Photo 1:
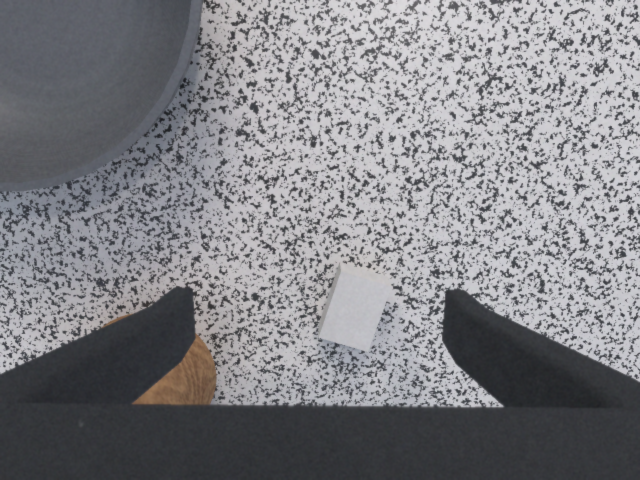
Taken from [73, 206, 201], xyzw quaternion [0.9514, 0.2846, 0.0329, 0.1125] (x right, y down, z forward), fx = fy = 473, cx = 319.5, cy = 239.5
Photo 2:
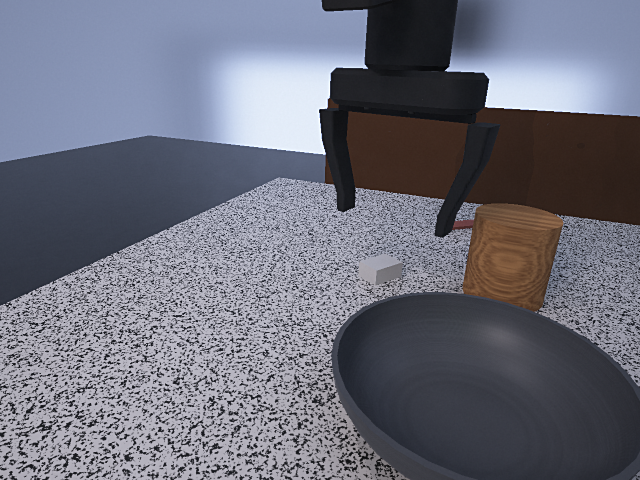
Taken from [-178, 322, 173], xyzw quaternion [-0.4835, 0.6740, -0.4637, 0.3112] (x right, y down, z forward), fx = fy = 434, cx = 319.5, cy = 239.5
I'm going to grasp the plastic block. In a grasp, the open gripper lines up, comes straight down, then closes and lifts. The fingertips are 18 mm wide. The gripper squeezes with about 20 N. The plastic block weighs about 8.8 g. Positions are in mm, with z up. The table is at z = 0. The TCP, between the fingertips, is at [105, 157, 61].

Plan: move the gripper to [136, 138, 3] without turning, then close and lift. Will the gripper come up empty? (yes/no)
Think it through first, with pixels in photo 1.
Open fingertips: [266, 332] and [440, 334]
Their height above the table: 3 mm
Way in: clear.
The fingers overlap it by 11 mm from their tips.
Width at the pads: 23 mm
Once gripped, the pads press on it about 5° from head-on.
Weight: about 8.8 g
Center of mass: [353, 306], 12 mm horizontally from the middle of where it's gripped
The pads can hold that.
Answer: no

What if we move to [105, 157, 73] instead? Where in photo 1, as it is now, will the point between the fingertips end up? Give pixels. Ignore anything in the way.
[318, 331]

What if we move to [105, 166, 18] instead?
[331, 257]

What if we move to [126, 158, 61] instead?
[376, 346]
